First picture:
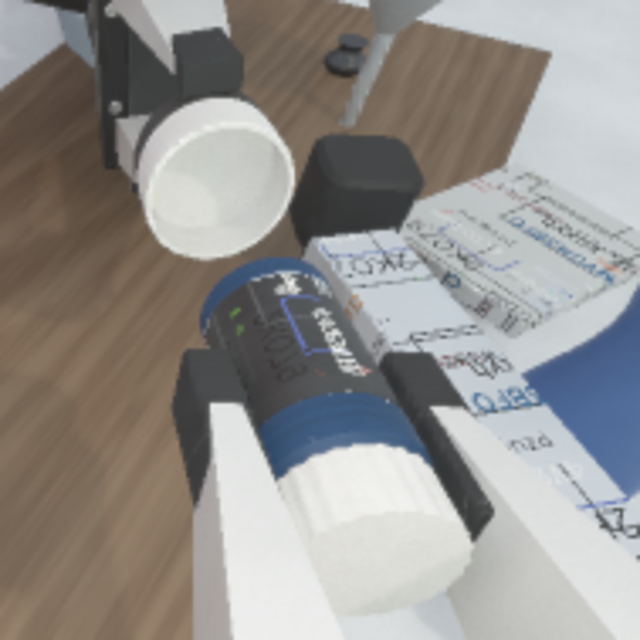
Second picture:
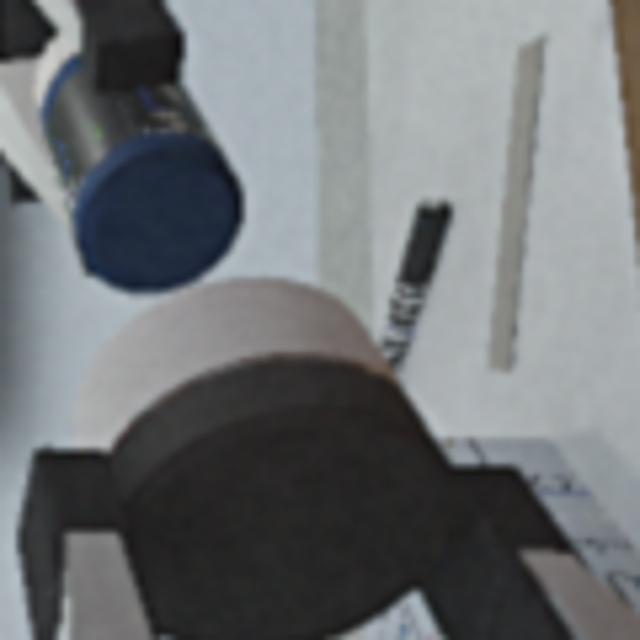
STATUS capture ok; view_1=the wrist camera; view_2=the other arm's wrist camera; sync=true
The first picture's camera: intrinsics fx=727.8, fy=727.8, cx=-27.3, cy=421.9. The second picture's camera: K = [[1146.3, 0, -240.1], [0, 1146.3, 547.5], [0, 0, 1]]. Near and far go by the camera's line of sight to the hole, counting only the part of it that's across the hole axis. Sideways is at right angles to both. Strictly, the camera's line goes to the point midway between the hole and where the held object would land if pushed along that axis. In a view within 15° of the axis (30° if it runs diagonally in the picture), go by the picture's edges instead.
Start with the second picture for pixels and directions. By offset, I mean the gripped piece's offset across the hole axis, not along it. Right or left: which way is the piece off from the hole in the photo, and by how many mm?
Right, 2.0 mm
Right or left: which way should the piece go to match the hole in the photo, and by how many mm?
Left, 2.0 mm
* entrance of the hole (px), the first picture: (218, 195)
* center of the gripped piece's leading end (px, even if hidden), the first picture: (261, 307)
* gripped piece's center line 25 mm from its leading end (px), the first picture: (296, 385)
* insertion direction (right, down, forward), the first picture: [0.05, -0.67, 0.74]
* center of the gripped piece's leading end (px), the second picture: (163, 230)
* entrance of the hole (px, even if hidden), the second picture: (220, 404)
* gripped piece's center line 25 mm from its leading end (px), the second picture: (133, 162)
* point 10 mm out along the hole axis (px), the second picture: (202, 360)
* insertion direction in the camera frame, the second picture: [-0.06, 0.67, -0.74]
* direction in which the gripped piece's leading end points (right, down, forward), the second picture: [-0.06, 0.67, -0.74]
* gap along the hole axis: 46.3 mm
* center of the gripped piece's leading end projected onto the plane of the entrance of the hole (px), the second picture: (239, 402)
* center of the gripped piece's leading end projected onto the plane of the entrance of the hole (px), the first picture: (216, 203)
